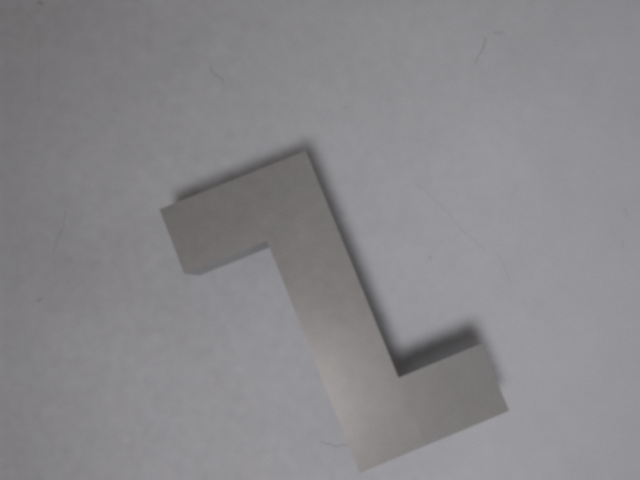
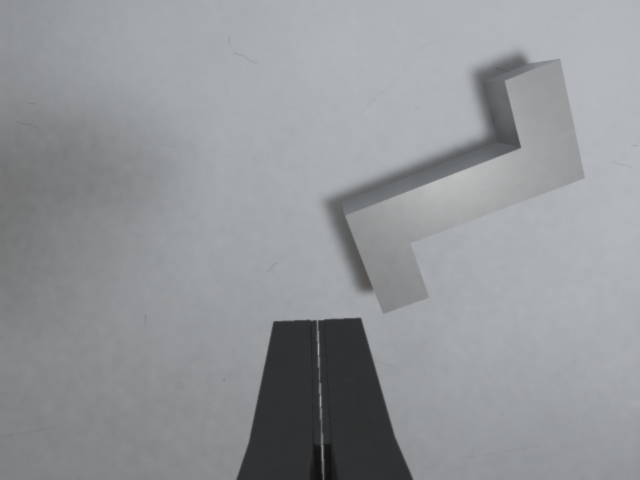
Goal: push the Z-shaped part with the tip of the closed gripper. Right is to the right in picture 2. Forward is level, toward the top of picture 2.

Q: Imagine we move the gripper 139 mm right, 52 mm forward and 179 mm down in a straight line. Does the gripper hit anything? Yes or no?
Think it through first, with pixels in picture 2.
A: Path of the gripper's tip: [318, 352] to [556, 98]
Height above the table: 189 mm to 9 mm
After 201 mm, a finger hits the Z-shaped part at [538, 130].
Answer: Yes
